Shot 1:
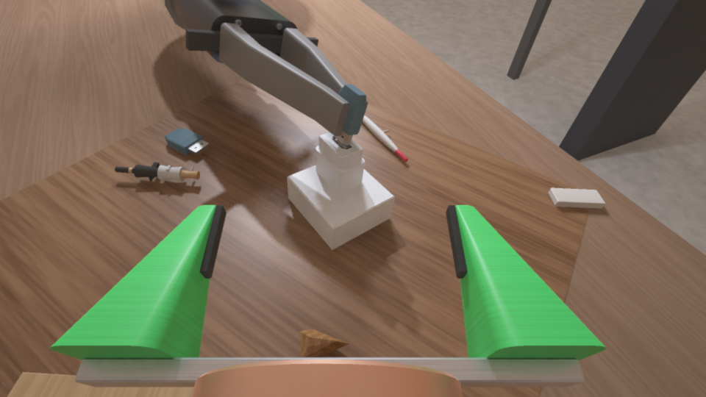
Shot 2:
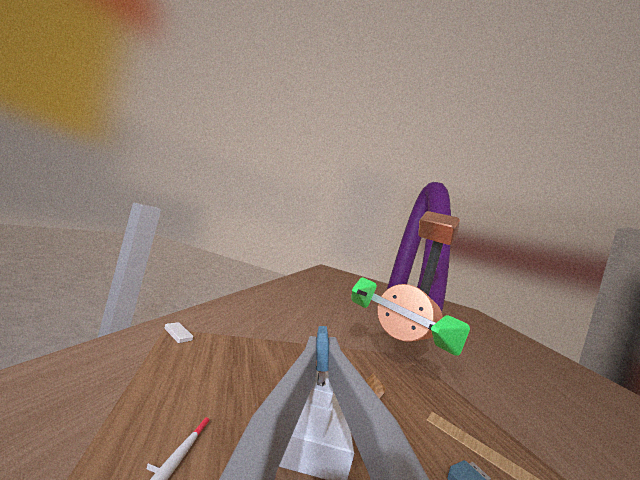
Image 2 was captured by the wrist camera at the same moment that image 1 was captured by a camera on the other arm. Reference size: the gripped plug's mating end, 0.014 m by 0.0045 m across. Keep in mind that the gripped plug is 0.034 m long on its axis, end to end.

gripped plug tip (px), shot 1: [340, 139]
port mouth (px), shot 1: [340, 142]
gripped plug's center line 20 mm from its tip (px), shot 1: [349, 111]
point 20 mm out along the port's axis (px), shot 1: [342, 115]
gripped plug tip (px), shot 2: [322, 377]
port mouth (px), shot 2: [321, 379]
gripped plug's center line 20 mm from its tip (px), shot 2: [322, 349]
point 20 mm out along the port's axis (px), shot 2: [328, 352]
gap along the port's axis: 1.9 mm
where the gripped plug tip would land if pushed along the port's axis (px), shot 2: [321, 379]
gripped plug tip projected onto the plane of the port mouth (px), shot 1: [340, 142]
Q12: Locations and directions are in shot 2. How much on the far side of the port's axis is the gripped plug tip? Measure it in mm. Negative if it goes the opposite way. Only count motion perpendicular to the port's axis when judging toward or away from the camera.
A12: -0.2
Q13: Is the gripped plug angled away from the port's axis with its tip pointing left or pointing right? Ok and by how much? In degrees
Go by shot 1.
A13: 11° left
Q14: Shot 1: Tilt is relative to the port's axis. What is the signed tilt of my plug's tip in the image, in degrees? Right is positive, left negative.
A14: -11°
